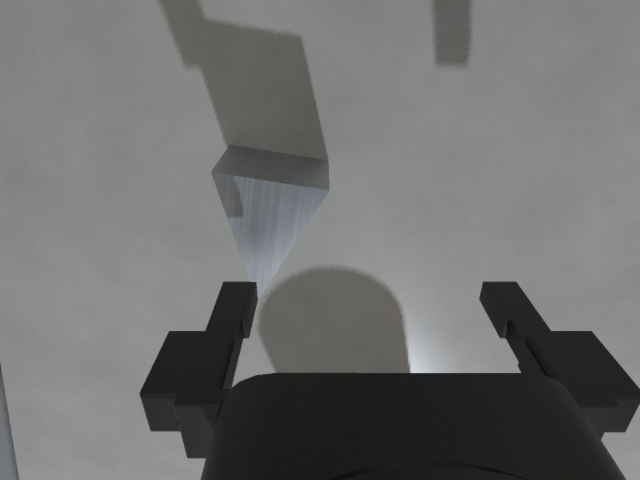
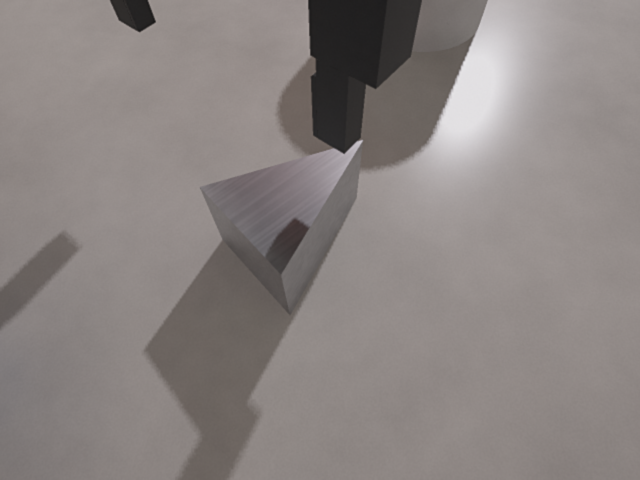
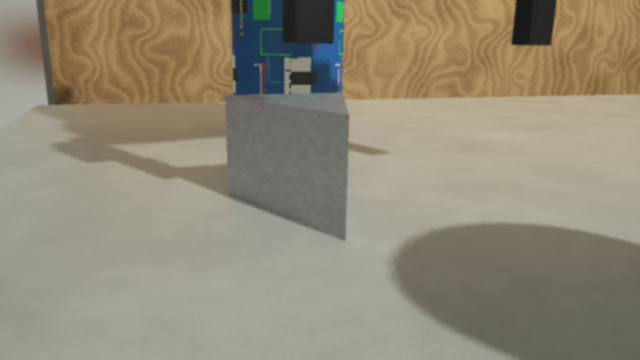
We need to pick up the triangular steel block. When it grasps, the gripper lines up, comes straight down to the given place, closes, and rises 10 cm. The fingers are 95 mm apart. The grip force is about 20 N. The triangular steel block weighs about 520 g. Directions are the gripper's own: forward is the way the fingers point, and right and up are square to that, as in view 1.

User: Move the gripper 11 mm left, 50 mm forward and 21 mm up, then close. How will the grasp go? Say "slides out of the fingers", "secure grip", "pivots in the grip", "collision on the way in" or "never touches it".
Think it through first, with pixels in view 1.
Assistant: Open fingertips: (245, 198) and (433, 198)
Their height above the table: 12 mm
Way in: a finger hits the triangular steel block at (226, 215).
Answer: collision on the way in
